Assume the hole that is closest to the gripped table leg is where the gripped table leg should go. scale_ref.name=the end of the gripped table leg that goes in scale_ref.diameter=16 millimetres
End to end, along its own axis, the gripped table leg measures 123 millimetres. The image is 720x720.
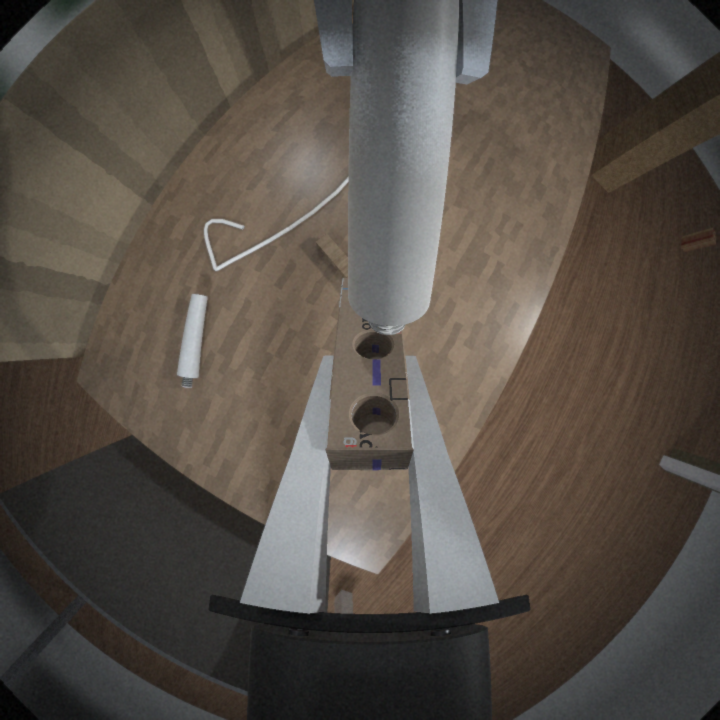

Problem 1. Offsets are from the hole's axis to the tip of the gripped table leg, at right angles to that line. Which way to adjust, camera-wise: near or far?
Near.
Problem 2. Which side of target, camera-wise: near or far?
Far.
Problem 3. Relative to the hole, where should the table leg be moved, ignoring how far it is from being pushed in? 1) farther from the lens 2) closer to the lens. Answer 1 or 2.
2
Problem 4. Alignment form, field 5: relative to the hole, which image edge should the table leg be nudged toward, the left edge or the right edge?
Left edge
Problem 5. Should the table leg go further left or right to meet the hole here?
left
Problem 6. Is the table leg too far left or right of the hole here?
right
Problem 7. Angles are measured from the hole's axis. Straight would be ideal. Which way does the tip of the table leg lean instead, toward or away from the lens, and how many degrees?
Away from the lens, 6°
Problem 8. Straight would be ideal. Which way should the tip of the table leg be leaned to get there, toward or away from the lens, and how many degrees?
Toward the lens, 6°
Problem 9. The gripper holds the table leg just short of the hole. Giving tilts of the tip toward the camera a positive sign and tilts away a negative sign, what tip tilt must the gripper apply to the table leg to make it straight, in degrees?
+6°
